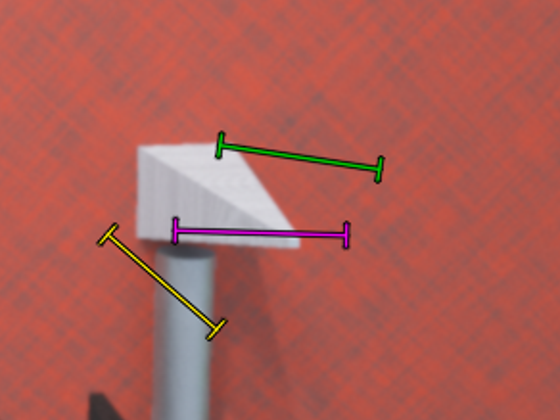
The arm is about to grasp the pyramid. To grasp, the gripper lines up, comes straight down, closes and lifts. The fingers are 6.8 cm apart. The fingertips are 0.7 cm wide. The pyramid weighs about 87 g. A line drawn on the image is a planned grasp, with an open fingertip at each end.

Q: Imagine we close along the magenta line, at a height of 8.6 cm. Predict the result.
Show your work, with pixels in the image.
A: Open fingertips: (175, 230) and (346, 235)
Way in: clear.
The fingers overlap it by 2.4 cm from their tips.
Width at the pads: 1.3 cm
Once gripped, the pads press on it about 10° from head-on.
Weight: about 87 g
Center of mass: (204, 201), 0.2 cm horizontally from the middle of where it's gripped
The pads can hold that.
Answer: It's held firmly, and lifts cleanly.
